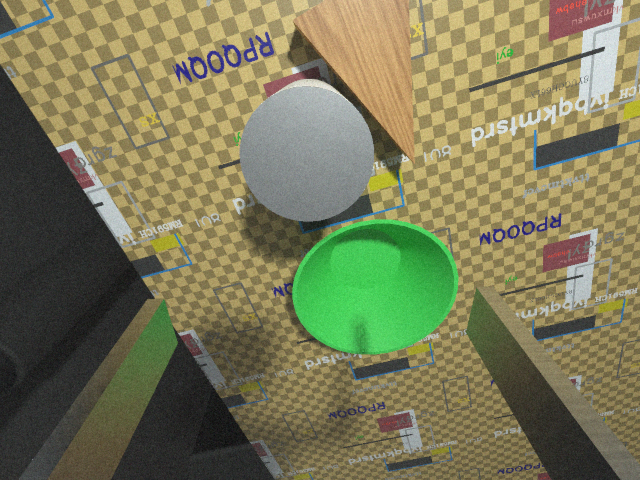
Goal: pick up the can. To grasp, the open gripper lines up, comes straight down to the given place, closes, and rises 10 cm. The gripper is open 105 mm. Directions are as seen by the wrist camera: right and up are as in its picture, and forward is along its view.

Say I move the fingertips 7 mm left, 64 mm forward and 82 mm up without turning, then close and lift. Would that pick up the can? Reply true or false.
true

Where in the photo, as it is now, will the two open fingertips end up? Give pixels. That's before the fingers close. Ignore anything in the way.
(212, 140) and (403, 133)

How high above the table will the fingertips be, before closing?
97 mm
